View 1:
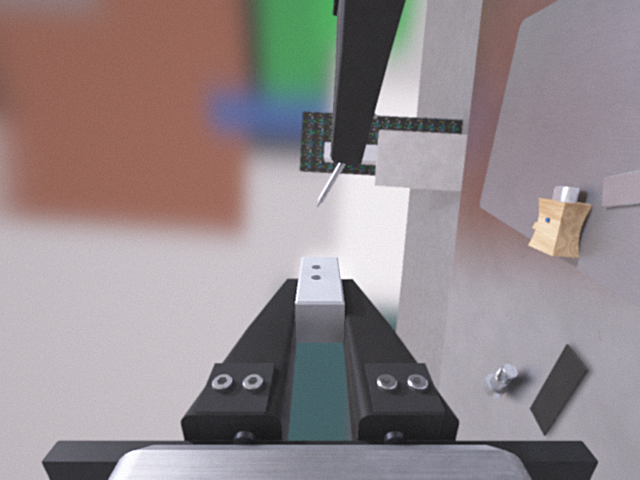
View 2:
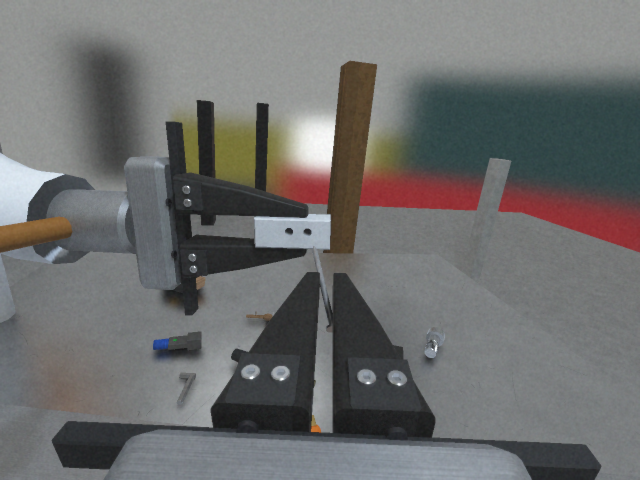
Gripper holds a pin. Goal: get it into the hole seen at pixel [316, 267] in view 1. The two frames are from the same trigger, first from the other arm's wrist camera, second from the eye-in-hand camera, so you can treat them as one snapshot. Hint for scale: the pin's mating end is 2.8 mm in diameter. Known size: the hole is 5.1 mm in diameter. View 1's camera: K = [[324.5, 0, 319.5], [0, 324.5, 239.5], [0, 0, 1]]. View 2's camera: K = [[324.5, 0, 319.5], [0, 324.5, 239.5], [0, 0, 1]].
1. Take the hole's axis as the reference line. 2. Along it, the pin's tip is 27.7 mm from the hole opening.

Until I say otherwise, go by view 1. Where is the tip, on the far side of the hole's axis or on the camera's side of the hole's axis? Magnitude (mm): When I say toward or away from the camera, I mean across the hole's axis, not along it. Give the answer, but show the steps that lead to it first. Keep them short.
View 1: tip at (316, 207), hole at (316, 267)
View 2: tip at (313, 245), hole at (307, 232)
Let g be the gap along the axis, d the offset away from view 1's camera, and s the offset to the right in view 1
s ≈ 0.0 mm
In view 1 it looks 27.4 mm out along the axis: 0.92 g + 0.4 d = 27.4
In view 2 it looks 4.9 mm across the axis (right is positive): 0.97 d + 0.24 s = 4.9
Solving: g = 27.6 mm, d = 5.1 mm
Answer: far side, 5.1 mm
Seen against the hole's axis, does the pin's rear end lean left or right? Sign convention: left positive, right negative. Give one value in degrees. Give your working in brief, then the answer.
Tip at (316, 207)
20 mm back along its center line: (338, 169)
If it were straight, that would be at (316, 163)
The difference has a component of 22.5 px right
At about 2.22 px/mm, that's 22.5 / 2.22 = 10.1 mm
Its rear end leans asin(10.1 / 20) = 30° that way, so its tip points left
Answer: -30
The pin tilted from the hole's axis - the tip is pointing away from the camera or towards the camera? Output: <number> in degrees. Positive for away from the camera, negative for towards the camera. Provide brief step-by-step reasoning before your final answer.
If it were straight, the pin would be seen about 77° from end-on
It's seen about 91° from end-on
Its rear end leans 91 - 77 = 14° away from the camera, so its tip points towards the camera
Answer: -14
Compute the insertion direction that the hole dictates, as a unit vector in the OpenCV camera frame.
[0.00, 0.95, 0.32]
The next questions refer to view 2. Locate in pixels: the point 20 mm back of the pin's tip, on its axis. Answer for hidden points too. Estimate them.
(320, 275)
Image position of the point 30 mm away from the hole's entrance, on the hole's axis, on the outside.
(303, 246)
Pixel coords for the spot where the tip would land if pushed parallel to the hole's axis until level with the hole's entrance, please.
(315, 232)
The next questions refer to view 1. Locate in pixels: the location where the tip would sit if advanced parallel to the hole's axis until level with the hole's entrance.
(316, 262)
